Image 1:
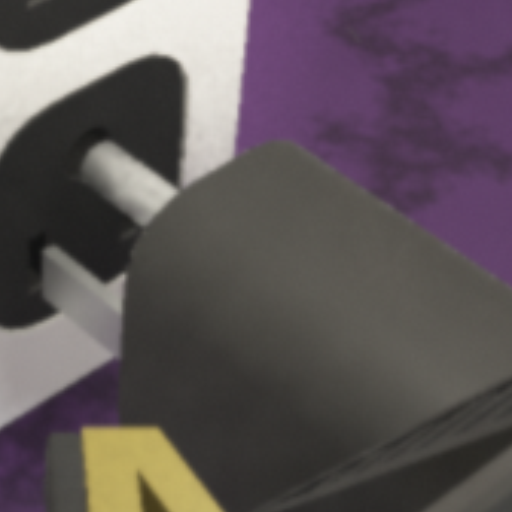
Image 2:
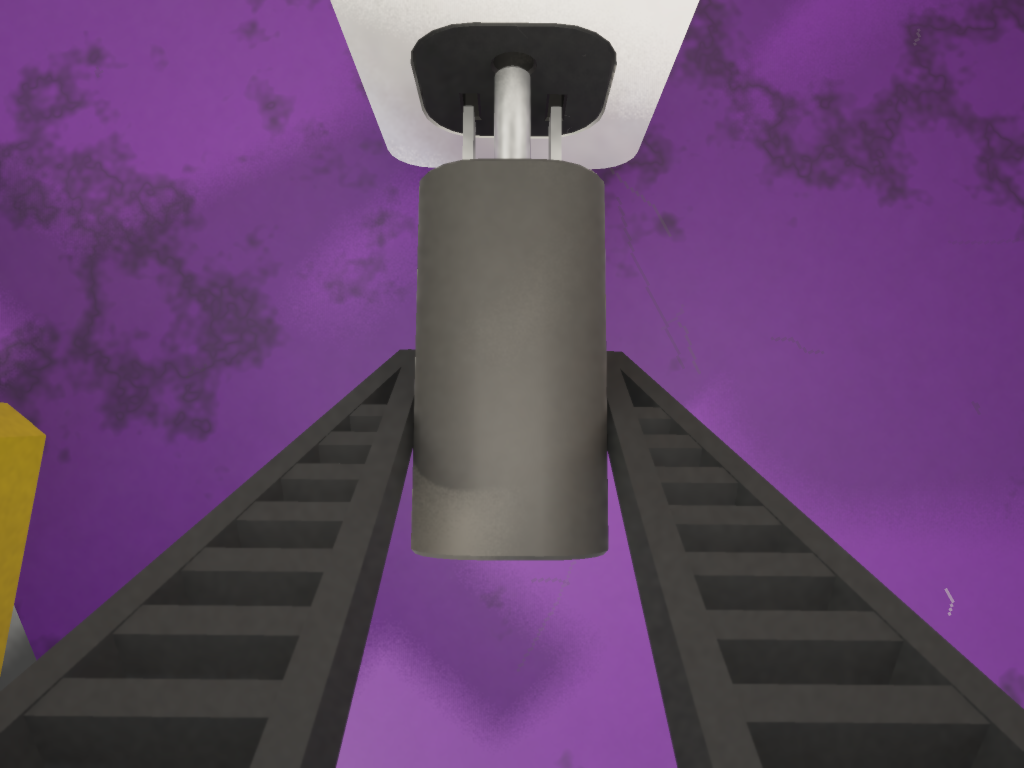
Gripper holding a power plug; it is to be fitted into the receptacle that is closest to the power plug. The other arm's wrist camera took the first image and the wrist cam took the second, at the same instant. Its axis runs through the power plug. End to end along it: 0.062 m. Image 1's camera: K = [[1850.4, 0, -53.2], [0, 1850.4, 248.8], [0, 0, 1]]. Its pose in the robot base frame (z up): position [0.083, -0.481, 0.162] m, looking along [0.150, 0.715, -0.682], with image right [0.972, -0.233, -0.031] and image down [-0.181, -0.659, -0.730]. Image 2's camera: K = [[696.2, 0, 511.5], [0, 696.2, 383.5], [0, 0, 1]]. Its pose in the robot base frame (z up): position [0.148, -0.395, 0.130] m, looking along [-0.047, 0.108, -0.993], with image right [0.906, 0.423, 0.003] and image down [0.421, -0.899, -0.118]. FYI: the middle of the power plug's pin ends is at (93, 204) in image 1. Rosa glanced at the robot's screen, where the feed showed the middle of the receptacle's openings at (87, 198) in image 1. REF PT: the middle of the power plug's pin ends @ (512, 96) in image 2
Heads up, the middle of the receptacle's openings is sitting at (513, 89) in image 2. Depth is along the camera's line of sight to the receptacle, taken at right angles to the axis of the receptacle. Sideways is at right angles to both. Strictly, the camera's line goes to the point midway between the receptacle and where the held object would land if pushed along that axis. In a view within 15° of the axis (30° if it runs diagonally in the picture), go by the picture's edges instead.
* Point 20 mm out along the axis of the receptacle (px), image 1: (225, 304)
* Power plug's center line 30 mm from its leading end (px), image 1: (311, 370)
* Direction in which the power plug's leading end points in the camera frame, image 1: [-0.62, -0.52, 0.59]
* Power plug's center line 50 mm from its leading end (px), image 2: (510, 449)
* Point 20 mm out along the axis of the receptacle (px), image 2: (512, 224)
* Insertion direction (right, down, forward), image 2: [0.01, -0.99, 0.12]
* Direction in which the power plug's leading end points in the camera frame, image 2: [0.01, -0.99, 0.12]
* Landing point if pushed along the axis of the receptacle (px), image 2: (512, 89)
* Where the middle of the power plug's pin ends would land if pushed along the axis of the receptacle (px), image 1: (86, 198)
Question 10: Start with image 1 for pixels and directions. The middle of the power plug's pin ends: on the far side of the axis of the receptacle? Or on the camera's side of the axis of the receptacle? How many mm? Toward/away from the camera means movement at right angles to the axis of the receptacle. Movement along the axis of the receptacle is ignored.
Camera's side, 0.1 mm
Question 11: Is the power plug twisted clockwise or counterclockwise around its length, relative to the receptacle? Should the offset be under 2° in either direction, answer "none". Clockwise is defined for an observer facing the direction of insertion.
none
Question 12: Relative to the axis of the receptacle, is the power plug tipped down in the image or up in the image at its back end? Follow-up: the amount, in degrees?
0°
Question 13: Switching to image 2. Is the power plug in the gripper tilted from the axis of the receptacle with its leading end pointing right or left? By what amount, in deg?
0°
